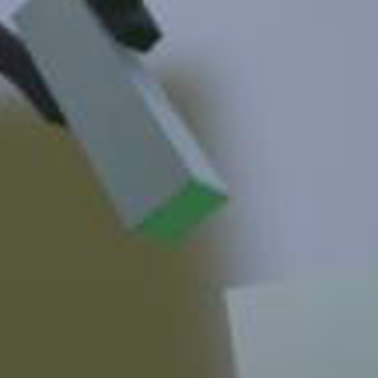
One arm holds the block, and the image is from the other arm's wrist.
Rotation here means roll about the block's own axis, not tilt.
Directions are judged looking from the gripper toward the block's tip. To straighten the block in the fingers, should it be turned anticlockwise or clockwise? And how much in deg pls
5.8° clockwise
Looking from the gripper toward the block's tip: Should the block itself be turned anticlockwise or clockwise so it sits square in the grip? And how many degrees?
5.8° clockwise
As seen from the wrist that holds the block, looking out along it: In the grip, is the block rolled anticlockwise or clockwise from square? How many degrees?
5.8° anticlockwise
